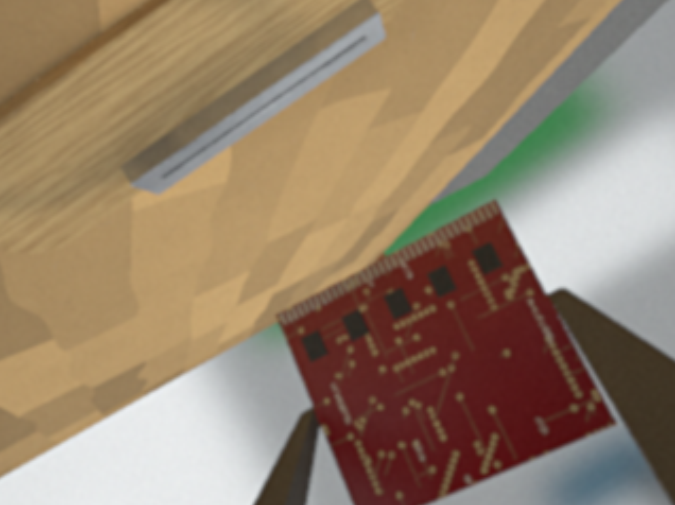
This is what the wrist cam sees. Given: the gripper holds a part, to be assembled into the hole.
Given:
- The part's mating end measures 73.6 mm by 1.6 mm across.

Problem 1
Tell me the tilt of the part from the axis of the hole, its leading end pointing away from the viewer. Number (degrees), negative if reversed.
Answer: 4
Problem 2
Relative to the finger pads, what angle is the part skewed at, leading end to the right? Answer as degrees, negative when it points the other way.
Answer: 0
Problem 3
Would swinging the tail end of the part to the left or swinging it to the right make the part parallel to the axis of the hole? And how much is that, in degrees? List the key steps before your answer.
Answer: Leading end at (381, 259)
50 mm back along its center line: (459, 424)
If it were straight, that would be at (480, 409)
The difference has a component of 26.0 px to the left
At about 3.69 px/mm, that's 26.0 / 3.69 = 7.0 mm
Its tail end leans asin(7.0 / 50) = 8° that way, so its leading end points to the right
Final answer: 8 degrees right
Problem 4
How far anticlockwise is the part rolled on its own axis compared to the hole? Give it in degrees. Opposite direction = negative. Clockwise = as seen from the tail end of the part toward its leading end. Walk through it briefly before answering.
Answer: Across its leading end, its midline runs from (280, 312) to (490, 201)
Matched to the hole, that would run from (274, 312) to (491, 204)
So it's rolled about 7° anticlockwise
Final answer: 7
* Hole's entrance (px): (263, 109)
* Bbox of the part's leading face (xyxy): [279, 201, 491, 312]
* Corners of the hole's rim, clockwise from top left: (163, 176), (362, 38), (363, 41), (167, 178)
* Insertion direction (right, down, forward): [-0.55, -0.82, 0.15]
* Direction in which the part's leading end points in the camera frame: [-0.42, -0.88, 0.22]
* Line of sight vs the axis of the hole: 62 degrees
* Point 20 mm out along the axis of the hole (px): (298, 163)
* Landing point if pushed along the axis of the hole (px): (280, 107)
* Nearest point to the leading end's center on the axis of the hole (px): (366, 266)
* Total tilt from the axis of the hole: 9 degrees
